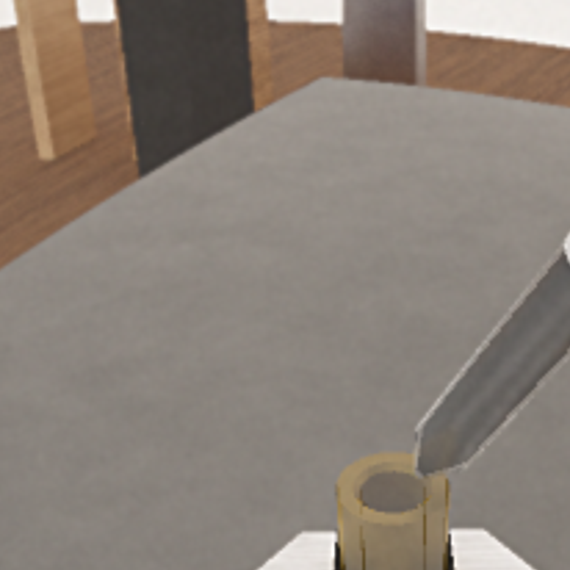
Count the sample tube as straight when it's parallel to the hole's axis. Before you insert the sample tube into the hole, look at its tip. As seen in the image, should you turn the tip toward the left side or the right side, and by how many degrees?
The right side, 23.4 degrees
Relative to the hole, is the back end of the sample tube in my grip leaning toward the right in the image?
Yes
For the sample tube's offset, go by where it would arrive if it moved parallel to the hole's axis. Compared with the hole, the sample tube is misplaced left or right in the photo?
Right
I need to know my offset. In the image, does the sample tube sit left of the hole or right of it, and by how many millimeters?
Right of it, 3.7 mm
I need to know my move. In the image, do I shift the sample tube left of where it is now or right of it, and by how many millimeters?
Left of it, 3.7 mm
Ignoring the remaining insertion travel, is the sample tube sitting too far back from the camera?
Yes.
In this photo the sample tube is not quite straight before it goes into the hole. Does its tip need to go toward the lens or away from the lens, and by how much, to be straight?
Toward the lens, 19.0°
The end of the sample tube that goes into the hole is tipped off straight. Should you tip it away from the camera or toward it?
toward
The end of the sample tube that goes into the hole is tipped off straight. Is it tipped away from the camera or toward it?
away
